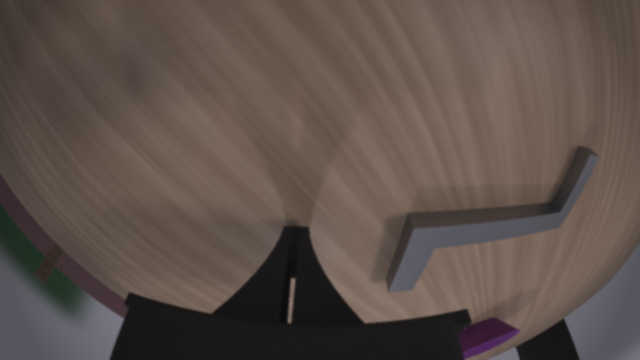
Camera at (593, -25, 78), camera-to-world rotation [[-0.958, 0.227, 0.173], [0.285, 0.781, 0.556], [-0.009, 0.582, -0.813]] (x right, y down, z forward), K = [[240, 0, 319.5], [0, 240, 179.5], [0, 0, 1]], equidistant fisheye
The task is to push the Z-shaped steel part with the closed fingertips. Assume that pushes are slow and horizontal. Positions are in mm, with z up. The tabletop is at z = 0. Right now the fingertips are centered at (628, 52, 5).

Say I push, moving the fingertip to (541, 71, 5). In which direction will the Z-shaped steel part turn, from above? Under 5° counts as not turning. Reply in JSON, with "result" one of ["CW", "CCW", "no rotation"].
{"result": "no rotation"}
